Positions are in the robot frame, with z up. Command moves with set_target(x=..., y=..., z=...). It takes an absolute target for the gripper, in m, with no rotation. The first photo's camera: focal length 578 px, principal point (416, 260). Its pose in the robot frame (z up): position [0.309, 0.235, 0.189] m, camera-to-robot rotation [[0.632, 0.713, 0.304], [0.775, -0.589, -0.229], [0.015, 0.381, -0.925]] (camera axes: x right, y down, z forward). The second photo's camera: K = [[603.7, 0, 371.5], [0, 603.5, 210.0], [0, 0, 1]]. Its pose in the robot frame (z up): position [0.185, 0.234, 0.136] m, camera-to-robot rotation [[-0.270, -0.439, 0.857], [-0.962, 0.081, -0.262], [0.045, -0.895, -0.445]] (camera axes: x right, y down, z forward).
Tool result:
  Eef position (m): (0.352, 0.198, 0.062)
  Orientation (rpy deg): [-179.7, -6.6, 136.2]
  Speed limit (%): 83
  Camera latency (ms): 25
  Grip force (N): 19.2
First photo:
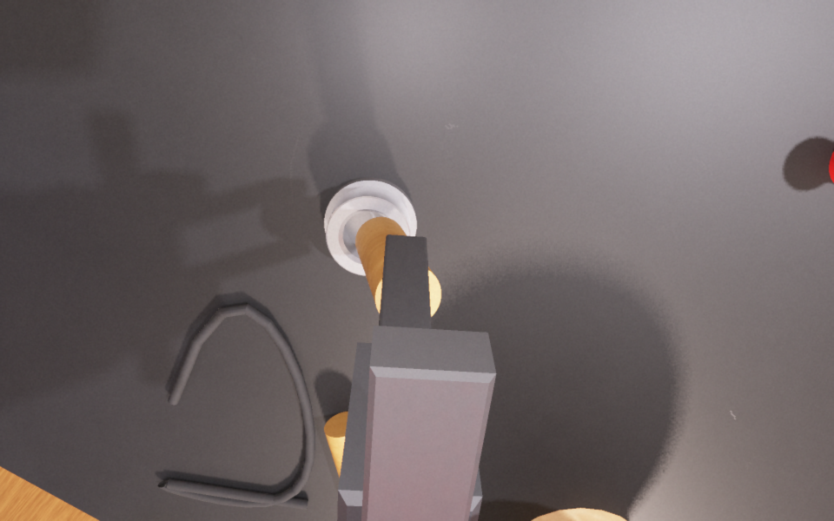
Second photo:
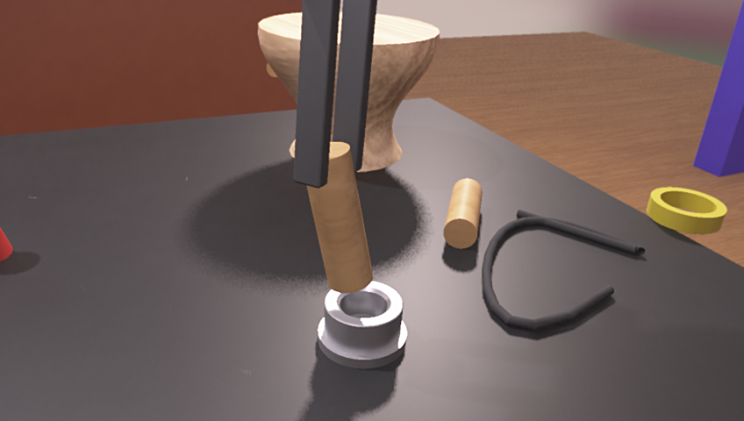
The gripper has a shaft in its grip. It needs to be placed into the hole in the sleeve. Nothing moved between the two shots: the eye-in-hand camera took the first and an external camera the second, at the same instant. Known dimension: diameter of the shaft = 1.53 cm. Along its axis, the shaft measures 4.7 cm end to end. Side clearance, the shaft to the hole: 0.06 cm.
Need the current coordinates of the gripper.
(0.352, 0.198, 0.062)
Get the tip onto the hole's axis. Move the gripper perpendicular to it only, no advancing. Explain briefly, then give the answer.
Now at (0.352, 0.198, 0.062)
Move by (-0.001, -0.005, 0.000)
x: 0.352 - 0.001 = 0.351
y: 0.198 - 0.005 = 0.193
z: 0.062 + 0.000 = 0.062
Answer: set_target(x=0.351, y=0.193, z=0.062)
